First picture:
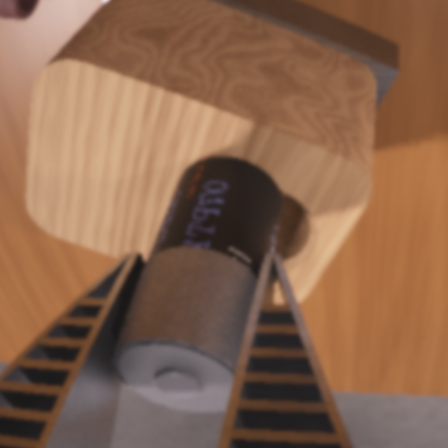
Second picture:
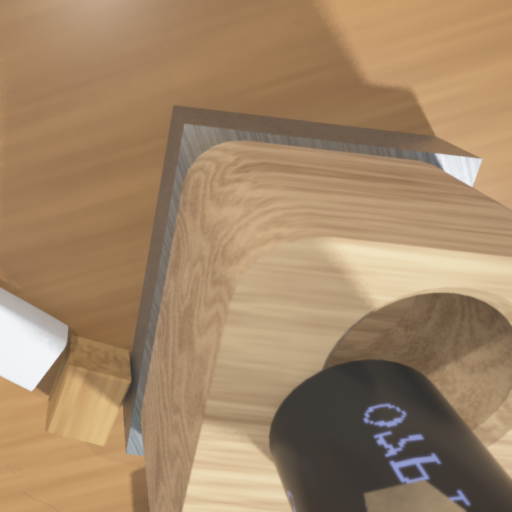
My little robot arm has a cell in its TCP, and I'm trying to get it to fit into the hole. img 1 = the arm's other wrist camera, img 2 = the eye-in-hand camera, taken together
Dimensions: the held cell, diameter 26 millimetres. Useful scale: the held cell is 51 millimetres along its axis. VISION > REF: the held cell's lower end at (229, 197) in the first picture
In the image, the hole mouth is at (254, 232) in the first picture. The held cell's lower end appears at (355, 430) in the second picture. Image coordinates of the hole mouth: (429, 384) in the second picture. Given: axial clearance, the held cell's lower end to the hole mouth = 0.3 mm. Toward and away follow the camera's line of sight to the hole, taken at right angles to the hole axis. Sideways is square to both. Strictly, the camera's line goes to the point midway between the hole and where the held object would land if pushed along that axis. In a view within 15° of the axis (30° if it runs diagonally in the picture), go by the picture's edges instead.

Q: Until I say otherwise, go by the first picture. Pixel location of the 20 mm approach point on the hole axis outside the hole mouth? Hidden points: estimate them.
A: (240, 293)
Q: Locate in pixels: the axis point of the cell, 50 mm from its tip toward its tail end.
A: (178, 380)
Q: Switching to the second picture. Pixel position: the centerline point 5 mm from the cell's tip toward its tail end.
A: (370, 456)
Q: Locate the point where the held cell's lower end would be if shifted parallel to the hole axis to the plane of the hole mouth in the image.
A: (354, 428)
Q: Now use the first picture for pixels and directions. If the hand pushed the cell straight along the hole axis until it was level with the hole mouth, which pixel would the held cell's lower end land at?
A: (230, 197)
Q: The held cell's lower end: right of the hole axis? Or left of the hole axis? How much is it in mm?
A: left, 8.0 mm
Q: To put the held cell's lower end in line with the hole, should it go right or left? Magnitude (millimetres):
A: right, 8.0 mm
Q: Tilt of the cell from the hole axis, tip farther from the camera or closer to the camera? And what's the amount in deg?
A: closer, 1°
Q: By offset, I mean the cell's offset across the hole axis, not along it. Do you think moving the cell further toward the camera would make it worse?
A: Yes
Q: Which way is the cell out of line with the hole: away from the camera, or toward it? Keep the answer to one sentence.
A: It is out of line toward the camera.
